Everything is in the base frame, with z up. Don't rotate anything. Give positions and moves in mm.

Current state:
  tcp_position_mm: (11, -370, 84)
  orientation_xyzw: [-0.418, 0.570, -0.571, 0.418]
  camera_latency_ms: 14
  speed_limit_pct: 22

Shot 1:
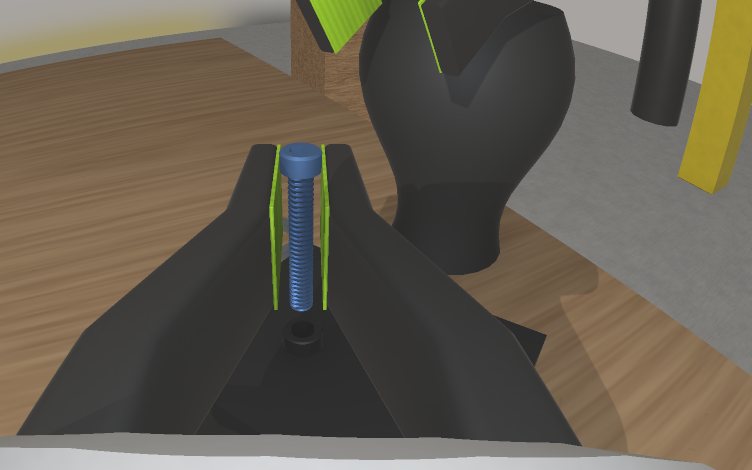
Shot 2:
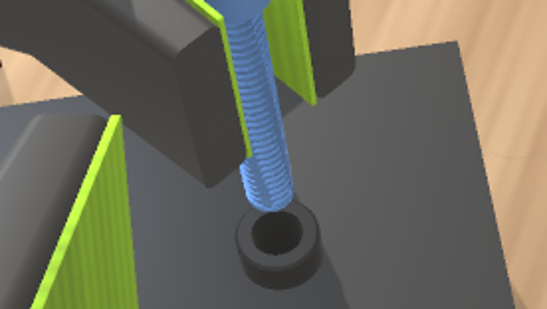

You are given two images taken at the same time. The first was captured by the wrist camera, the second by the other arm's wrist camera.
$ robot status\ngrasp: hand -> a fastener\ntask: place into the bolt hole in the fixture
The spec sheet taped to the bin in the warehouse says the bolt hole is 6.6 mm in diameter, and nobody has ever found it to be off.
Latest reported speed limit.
22%

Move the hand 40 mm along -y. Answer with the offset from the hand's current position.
(0, -40, 0)
